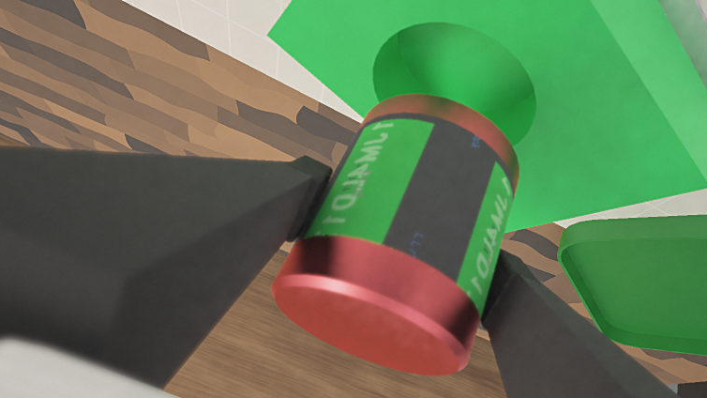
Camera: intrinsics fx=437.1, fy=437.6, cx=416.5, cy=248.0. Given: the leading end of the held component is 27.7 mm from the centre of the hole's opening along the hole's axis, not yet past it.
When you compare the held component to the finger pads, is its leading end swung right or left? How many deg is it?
Right, 1°

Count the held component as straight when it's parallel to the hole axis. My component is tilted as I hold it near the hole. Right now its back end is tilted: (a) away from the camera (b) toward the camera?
b

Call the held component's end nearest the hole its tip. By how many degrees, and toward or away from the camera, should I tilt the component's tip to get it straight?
3 degrees, toward the camera.

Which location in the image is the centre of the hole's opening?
(451, 100)

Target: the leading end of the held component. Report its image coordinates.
(438, 159)

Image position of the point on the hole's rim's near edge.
(477, 30)

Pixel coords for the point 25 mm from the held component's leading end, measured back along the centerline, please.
(416, 212)

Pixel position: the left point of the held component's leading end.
(367, 129)

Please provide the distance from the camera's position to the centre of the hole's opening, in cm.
18.1 cm

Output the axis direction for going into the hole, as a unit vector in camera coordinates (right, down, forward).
[0.32, -0.85, 0.43]

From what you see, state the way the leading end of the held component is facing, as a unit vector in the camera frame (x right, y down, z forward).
[0.32, -0.82, 0.48]

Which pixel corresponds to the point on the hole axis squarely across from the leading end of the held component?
(429, 154)

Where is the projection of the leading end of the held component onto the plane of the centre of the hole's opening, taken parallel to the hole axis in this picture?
(459, 105)

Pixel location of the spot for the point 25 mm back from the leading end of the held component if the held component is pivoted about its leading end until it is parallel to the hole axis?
(416, 214)
